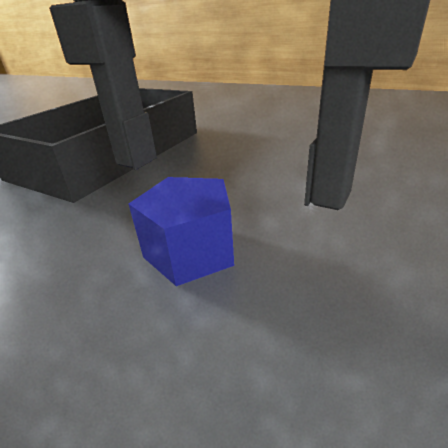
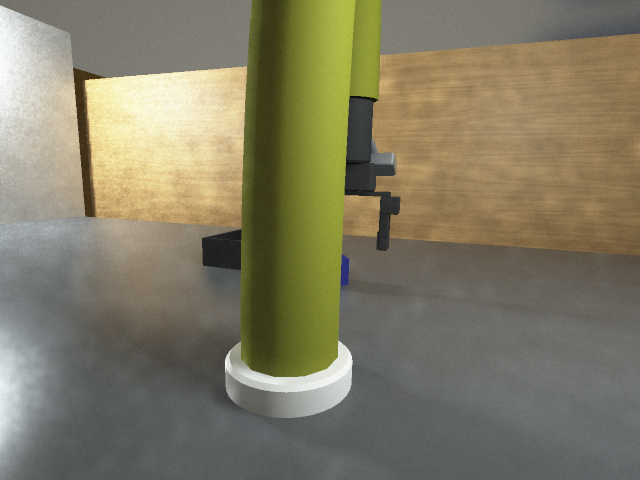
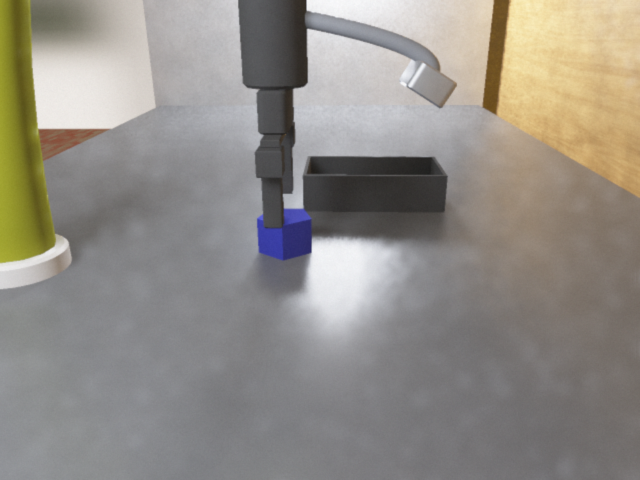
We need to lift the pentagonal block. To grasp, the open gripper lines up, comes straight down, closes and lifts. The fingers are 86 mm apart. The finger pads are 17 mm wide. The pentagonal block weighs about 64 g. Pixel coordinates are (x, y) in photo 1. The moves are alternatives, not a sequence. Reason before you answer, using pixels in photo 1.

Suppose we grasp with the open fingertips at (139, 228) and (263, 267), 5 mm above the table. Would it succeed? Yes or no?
Way in: clear.
The fingers overlap it by 32 mm from their tips.
Width at the pads: 51 mm
Once gripped, the pads press on it head-on.
Weight: about 64 g
Center of mass: (187, 226), 2 mm horizontally from the middle of where it's gripped
The pads can hold that.
Answer: Yes

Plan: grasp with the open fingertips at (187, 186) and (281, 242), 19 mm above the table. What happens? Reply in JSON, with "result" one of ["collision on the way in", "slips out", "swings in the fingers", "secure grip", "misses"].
Way in: clear.
The fingers overlap it by 17 mm from their tips.
They meet a corner or a slope.
That's too steep for friction to hold.
Answer: {"result": "slips out"}

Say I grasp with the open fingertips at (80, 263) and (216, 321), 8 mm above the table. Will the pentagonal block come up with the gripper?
Way in: clear.
Between the pads: nothing. They close 7 mm to the side of it.
Answer: No

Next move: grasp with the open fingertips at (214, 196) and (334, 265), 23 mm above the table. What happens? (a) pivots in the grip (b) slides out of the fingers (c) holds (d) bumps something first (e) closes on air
Way in: a finger hits the pentagonal block at (200, 179).
Answer: d

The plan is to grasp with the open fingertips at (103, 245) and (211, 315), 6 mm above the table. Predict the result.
Way in: clear.
The fingers overlap it by 30 mm from their tips.
They only catch its edge, so the first finger pushes it aside.
Answer: A finger catches its edge, and pushes it aside.

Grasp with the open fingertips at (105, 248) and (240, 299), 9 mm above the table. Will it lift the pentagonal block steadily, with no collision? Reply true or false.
Way in: clear.
The fingers overlap it by 27 mm from their tips.
They only catch its edge, so the first finger pushes it aside.
Answer: false

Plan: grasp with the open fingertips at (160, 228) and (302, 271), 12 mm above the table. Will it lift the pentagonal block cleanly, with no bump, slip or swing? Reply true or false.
Way in: a finger hits the pentagonal block at (160, 186).
Answer: false
